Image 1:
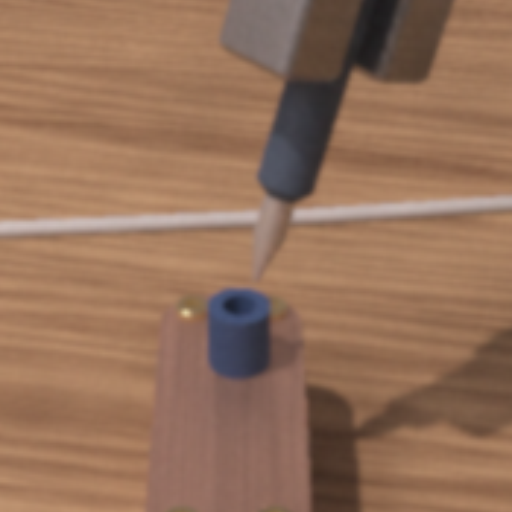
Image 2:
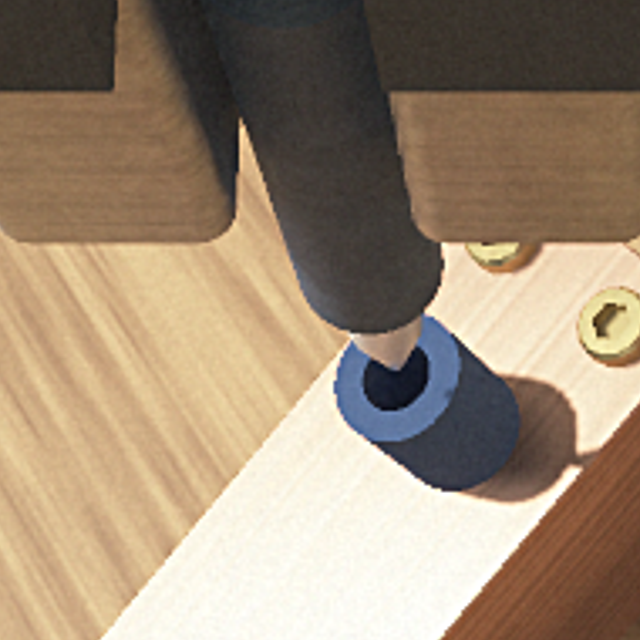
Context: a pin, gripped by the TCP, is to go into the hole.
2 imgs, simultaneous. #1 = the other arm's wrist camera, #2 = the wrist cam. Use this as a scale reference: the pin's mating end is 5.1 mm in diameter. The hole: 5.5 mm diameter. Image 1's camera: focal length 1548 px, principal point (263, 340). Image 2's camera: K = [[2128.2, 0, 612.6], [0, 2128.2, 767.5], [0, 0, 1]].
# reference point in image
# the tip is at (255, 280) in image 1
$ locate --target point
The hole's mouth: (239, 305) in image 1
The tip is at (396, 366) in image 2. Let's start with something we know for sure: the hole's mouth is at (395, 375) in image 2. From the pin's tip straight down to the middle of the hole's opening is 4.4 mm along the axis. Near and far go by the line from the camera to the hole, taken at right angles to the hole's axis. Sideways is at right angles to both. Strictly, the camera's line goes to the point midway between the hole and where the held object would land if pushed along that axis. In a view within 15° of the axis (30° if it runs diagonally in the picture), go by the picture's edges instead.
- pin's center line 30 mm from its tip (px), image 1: (310, 102)
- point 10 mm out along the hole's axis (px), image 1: (239, 253)
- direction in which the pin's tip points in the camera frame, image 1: [-0.28, 0.88, 0.37]
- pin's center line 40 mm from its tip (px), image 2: (319, 72)
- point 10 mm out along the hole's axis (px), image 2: (331, 321)
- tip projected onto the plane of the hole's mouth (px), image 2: (423, 389)
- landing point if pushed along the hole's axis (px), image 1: (255, 303)
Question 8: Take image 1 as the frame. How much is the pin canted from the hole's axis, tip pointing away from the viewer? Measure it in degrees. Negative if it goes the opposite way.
-14
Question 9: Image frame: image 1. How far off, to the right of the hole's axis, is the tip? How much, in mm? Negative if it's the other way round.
3
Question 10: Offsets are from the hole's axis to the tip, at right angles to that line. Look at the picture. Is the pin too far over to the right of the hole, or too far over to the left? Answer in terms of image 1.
right
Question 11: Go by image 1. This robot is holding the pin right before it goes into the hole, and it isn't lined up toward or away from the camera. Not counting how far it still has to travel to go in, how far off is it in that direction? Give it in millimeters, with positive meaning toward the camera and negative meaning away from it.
-1 mm
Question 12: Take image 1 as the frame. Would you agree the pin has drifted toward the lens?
No
